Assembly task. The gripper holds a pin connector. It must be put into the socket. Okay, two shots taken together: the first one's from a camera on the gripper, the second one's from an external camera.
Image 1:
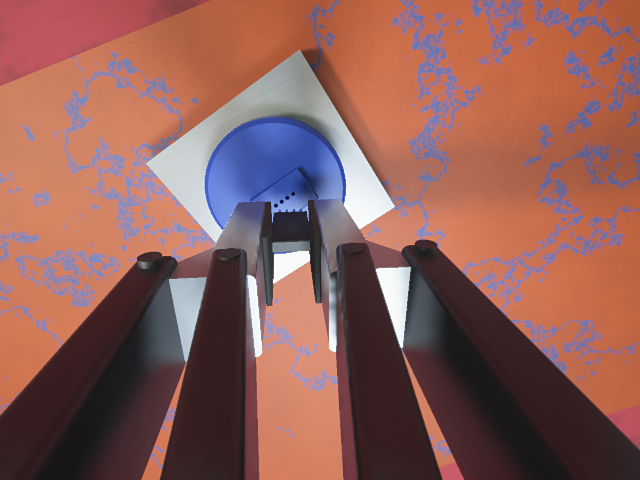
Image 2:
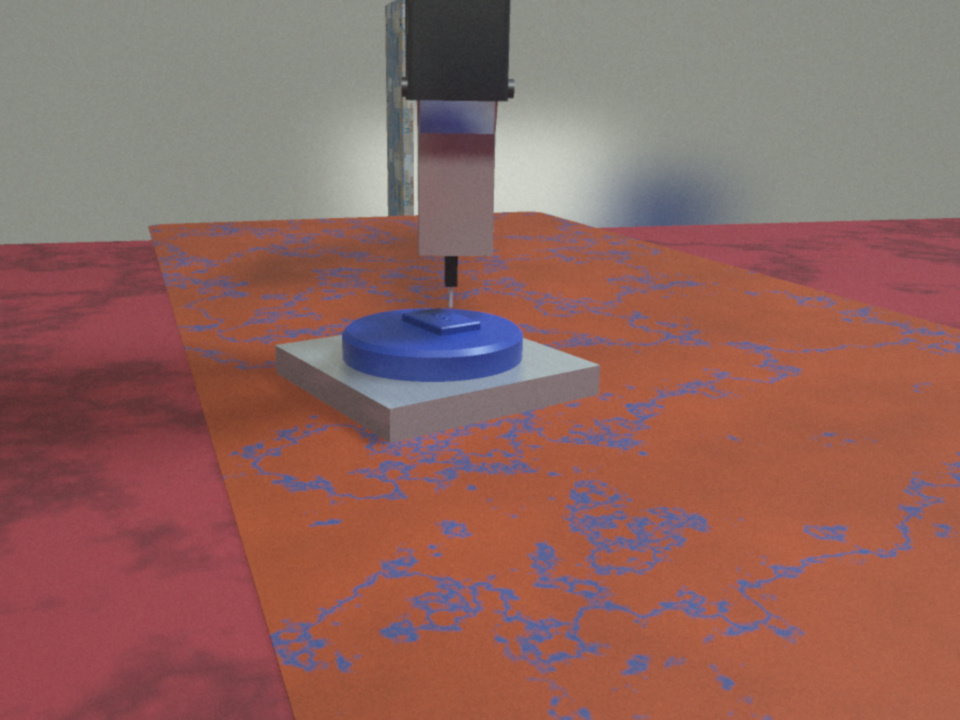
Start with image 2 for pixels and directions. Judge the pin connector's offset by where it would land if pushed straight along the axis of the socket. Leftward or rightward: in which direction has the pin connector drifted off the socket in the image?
Rightward
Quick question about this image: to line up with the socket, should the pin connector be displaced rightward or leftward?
It should be displaced leftward.
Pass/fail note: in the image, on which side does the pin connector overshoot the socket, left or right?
Right
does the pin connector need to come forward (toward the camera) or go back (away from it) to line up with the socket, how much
forward, 2 mm
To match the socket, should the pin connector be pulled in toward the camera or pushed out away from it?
Pulled in
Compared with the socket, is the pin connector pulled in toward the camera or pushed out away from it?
Pushed out
